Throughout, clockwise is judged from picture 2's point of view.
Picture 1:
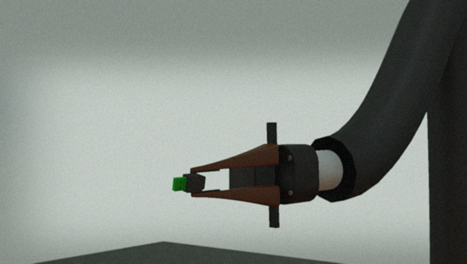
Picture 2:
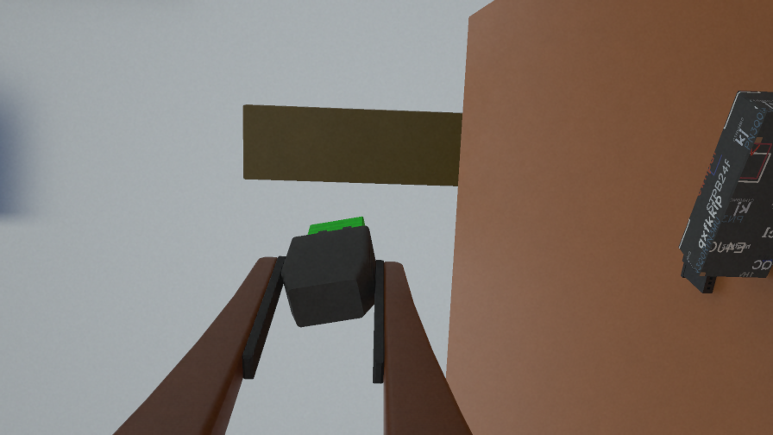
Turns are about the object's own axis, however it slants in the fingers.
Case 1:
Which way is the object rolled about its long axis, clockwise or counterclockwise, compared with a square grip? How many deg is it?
counterclockwise, 13 degrees
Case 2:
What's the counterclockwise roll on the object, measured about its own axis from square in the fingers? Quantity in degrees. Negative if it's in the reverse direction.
13
